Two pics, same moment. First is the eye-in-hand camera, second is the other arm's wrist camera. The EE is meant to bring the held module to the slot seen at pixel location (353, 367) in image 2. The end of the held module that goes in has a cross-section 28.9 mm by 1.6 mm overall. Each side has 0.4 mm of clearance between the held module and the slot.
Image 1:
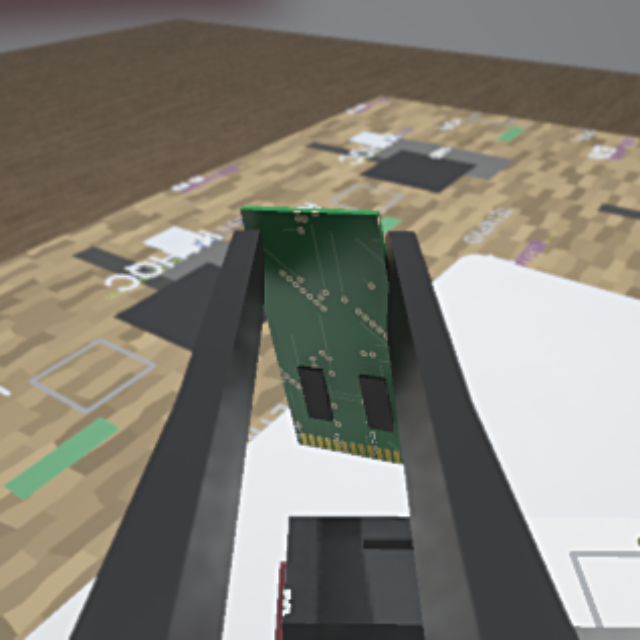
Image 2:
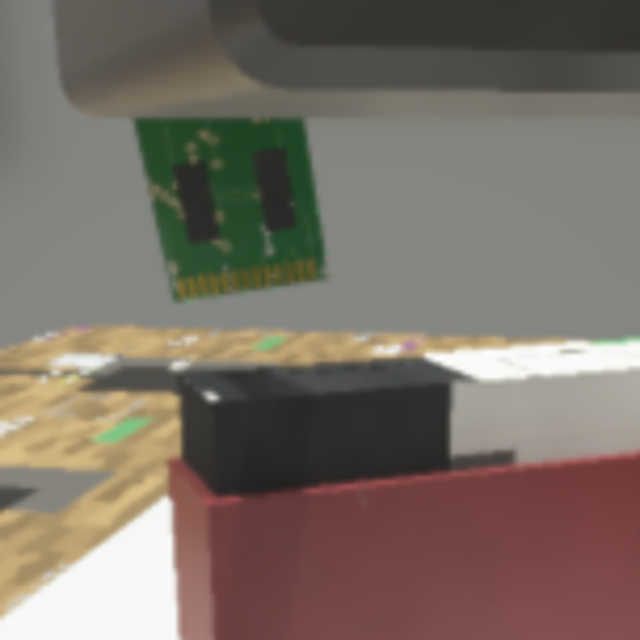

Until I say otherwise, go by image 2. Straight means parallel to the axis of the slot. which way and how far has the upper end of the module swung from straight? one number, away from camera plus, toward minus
-6°
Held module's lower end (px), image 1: (358, 454)
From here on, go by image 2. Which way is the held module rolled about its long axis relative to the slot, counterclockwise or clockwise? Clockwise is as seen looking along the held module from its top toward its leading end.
Clockwise
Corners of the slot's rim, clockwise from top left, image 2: (273, 372), (424, 361), (430, 363), (277, 375)
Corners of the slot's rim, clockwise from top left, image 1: (363, 538), (503, 539), (506, 549), (363, 547)
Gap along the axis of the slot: 13 mm
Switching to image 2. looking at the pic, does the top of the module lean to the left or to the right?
left
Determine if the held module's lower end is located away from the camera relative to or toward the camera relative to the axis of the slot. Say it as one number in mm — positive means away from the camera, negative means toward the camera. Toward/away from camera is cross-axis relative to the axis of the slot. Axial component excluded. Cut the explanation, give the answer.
5
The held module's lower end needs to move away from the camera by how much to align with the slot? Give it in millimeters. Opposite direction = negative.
-5
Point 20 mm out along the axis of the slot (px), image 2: (353, 254)
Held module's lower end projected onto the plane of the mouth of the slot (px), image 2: (253, 363)
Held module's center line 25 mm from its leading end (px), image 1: (338, 362)
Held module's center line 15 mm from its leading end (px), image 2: (235, 205)
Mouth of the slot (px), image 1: (433, 543)
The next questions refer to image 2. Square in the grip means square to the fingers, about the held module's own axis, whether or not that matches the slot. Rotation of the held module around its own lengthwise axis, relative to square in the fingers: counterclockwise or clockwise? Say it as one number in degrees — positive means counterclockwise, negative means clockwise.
-23
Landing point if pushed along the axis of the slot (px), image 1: (357, 502)
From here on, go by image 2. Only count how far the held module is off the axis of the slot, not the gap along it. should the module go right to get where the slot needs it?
yes
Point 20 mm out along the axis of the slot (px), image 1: (438, 467)
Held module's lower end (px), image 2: (251, 290)
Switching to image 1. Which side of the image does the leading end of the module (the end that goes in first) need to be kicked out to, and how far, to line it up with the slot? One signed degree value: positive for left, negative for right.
10°
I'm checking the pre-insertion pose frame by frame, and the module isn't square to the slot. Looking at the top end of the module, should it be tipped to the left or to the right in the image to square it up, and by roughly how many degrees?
To the right, about 10°
